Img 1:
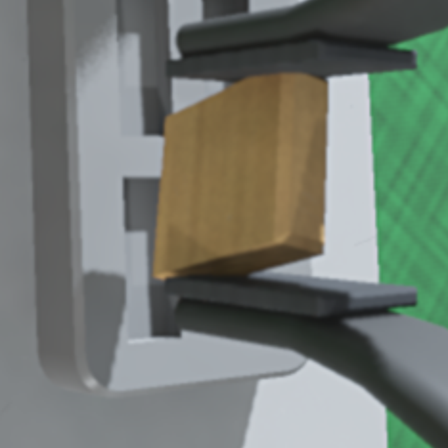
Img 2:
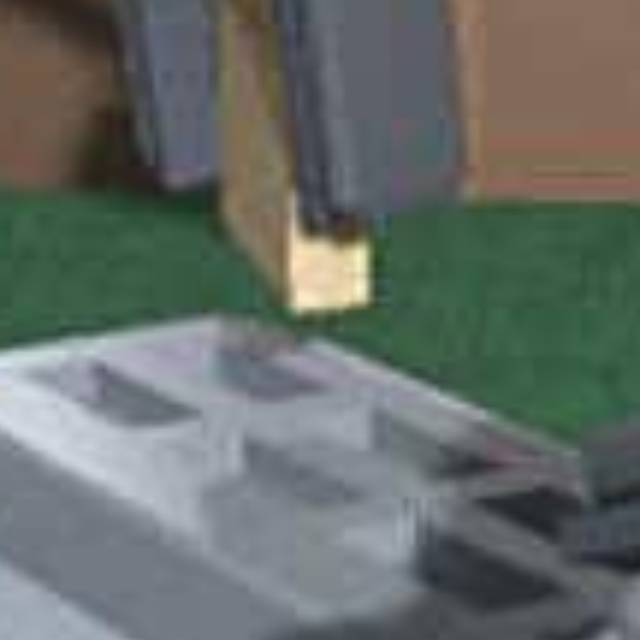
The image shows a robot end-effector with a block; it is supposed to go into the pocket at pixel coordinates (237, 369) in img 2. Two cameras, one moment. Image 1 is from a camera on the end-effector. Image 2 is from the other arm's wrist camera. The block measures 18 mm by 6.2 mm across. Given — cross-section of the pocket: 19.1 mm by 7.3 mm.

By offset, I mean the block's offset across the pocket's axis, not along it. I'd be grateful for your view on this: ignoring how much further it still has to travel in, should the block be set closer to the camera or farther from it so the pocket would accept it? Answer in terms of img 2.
farther

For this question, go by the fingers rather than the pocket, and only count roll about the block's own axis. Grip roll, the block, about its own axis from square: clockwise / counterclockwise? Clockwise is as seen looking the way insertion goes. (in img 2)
clockwise

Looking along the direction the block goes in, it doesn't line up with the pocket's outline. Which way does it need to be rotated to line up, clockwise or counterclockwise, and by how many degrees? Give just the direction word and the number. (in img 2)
counterclockwise 14

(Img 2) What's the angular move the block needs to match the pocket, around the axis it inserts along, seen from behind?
14 degrees counterclockwise

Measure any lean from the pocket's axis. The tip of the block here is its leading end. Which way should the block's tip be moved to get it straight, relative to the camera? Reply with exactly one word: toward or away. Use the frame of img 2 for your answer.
toward

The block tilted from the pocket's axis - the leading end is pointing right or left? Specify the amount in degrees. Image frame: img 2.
left, 1 degree
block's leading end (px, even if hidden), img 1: [177, 203]
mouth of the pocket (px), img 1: [152, 258]
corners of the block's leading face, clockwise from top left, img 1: [167, 129], [198, 139], [189, 279], [155, 271]
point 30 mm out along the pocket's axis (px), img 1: [315, 254]
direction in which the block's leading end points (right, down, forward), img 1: [-0.60, 0.24, 0.77]
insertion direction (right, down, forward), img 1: [-0.56, 0.08, 0.83]
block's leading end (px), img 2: [293, 269]
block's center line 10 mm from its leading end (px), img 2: [292, 149]
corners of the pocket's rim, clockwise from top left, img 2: [141, 349], [215, 335], [337, 390], [261, 405]
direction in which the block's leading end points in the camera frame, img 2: [-0.08, 0.78, 0.62]
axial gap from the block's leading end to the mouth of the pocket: 9.3 mm
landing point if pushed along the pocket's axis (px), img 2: [297, 382]
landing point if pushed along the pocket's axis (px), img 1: [134, 207]
